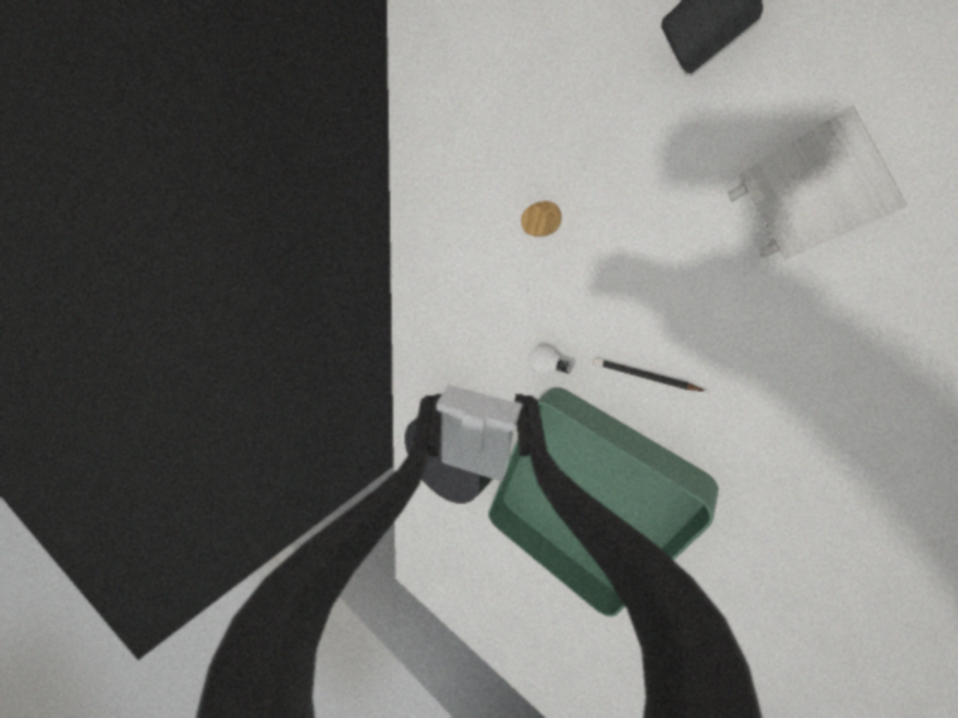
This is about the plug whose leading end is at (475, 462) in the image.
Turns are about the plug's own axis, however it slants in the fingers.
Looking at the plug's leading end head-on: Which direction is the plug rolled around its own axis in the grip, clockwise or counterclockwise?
counterclockwise
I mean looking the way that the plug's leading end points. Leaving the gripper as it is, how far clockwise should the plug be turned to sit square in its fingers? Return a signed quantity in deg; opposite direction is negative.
-18
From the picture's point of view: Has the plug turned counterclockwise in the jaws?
no
